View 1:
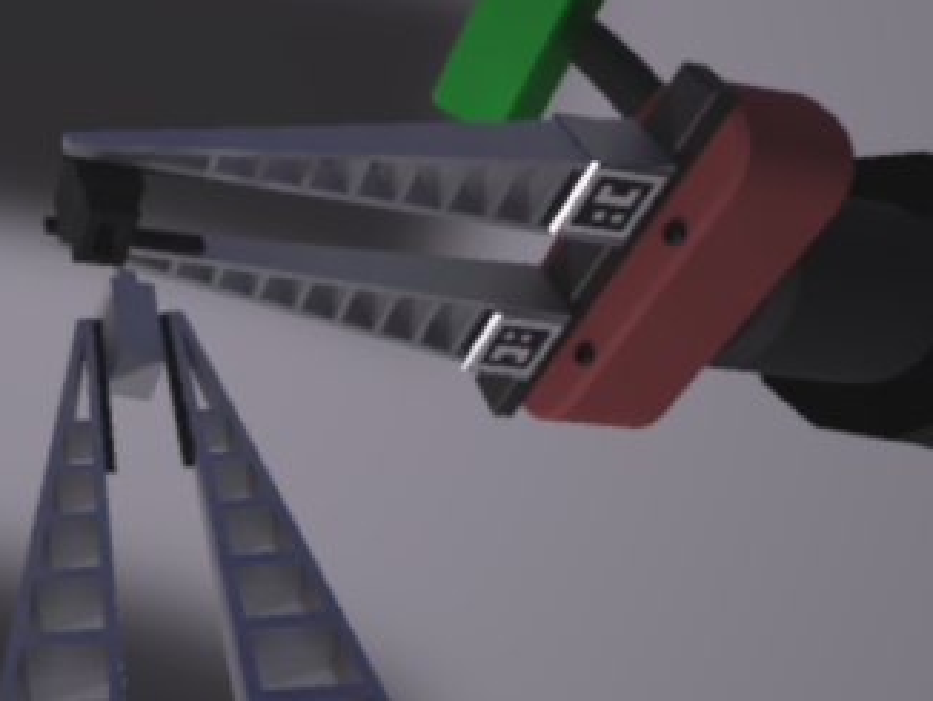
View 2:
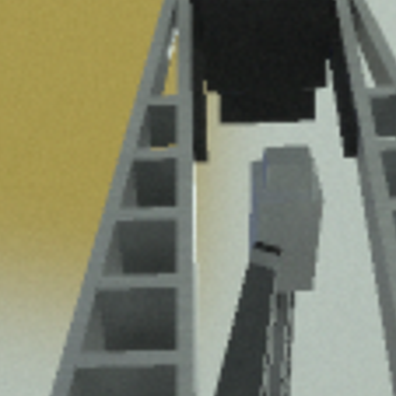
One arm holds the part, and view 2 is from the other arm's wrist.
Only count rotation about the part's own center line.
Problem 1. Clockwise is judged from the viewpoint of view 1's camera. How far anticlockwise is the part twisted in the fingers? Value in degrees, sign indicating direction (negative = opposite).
-21
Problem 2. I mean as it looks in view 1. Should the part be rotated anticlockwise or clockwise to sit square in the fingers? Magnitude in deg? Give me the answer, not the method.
anticlockwise, 21°
